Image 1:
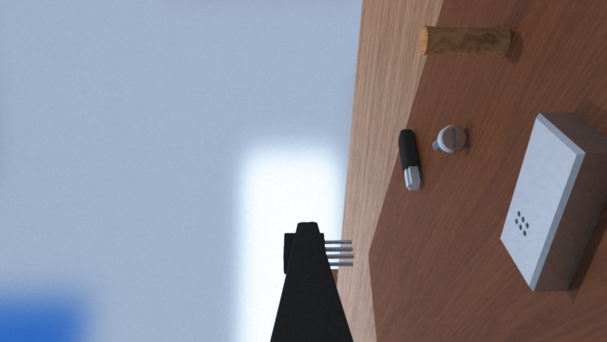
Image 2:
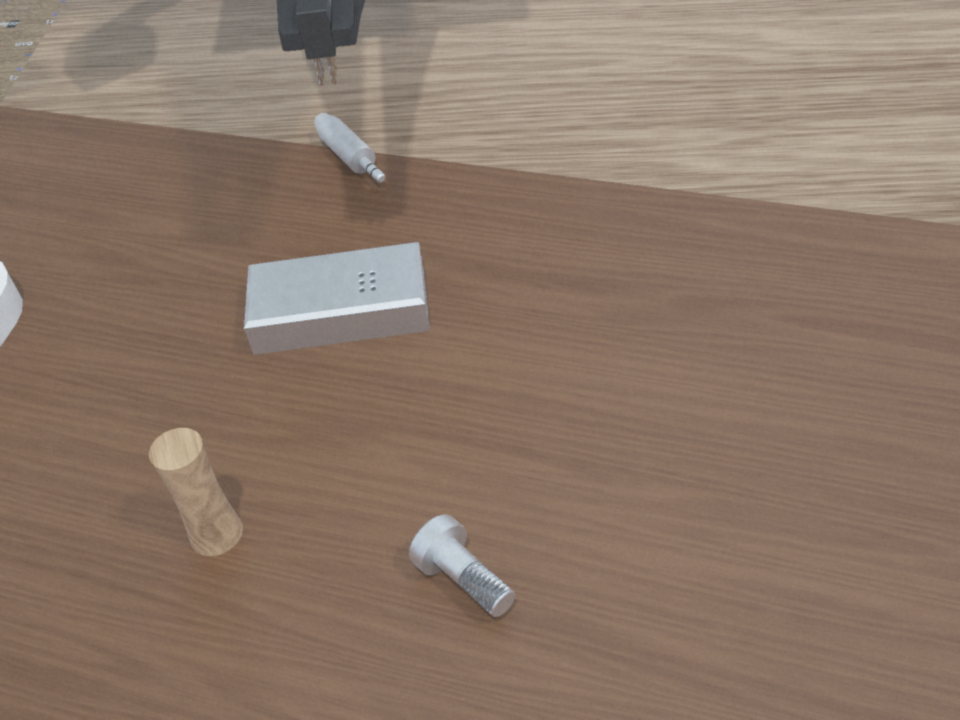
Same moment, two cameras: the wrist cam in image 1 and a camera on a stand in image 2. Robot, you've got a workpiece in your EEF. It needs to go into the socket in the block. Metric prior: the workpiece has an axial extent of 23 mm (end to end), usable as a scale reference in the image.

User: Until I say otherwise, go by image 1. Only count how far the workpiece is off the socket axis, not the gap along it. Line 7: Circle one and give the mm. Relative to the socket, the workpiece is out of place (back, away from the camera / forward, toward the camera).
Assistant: Forward, toward the camera, 12 mm
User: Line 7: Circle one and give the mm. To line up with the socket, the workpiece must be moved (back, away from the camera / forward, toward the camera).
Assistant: Back, away from the camera, 12 mm
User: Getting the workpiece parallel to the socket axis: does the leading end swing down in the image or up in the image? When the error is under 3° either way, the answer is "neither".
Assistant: neither
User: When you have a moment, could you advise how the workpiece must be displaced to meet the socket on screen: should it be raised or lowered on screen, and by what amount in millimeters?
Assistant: Raised, 10 mm
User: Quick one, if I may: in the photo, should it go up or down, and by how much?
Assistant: Up, 10 mm
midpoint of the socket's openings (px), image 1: (521, 223)
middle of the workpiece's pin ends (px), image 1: (352, 252)
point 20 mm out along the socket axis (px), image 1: (467, 223)
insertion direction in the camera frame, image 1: [1.00, 0.00, 0.01]
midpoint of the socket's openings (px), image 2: (367, 281)
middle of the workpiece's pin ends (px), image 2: (328, 77)
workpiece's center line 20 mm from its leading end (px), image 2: (313, 11)
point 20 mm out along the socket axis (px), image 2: (356, 232)
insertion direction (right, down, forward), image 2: [0.08, 0.68, 0.73]
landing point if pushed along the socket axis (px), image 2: (366, 249)
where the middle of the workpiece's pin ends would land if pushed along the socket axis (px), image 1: (541, 252)
